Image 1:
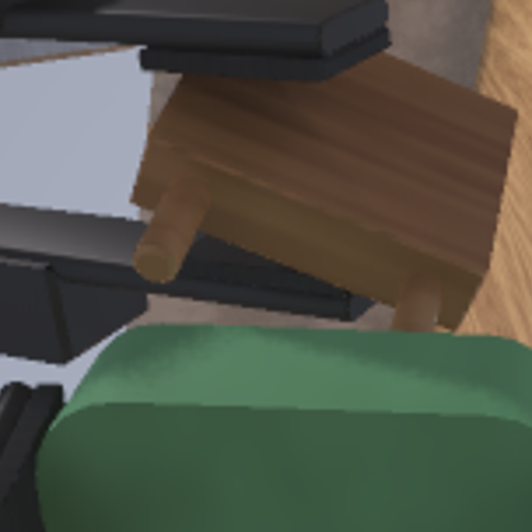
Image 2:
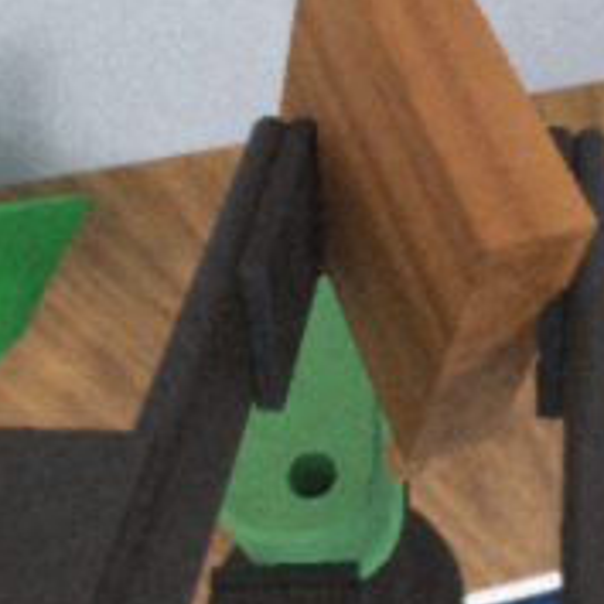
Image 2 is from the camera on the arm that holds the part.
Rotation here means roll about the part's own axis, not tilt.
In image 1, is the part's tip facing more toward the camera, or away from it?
toward

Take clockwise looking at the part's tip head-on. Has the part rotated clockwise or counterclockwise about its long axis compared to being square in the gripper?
clockwise

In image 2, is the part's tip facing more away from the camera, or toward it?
away
